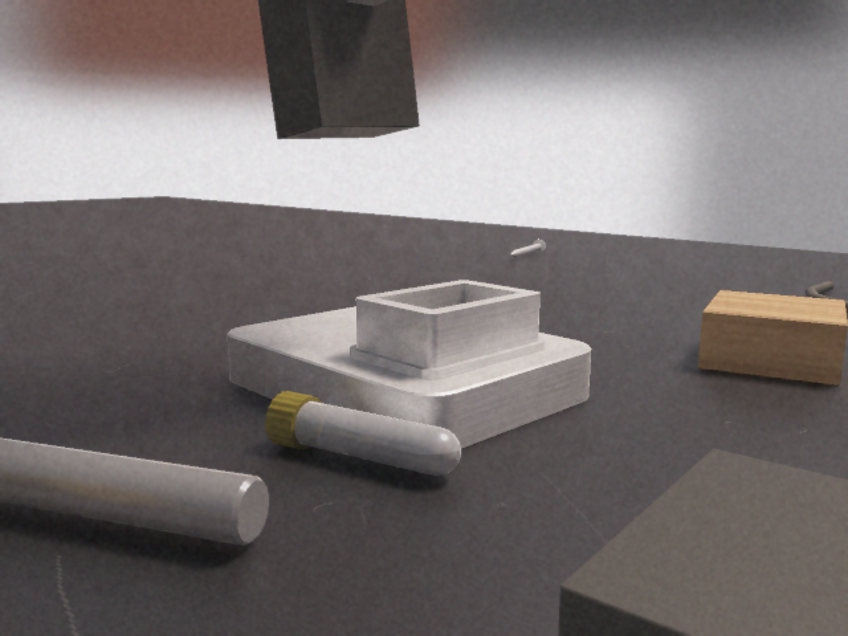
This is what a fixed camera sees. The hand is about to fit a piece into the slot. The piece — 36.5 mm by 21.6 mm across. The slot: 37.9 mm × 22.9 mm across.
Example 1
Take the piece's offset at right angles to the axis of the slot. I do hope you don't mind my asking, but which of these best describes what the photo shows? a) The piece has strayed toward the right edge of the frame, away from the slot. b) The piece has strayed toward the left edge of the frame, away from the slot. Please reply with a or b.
b
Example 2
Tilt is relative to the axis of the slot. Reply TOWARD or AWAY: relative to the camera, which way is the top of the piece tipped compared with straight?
AWAY
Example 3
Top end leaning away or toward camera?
away
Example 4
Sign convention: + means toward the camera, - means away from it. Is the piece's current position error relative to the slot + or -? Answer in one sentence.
The error is -.
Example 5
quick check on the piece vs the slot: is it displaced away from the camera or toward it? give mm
away from the camera, 8.5 mm
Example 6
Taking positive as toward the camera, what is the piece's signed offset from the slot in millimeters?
-8.5 mm
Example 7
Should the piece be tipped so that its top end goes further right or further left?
right
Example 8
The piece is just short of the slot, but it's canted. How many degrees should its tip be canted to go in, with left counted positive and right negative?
+7°
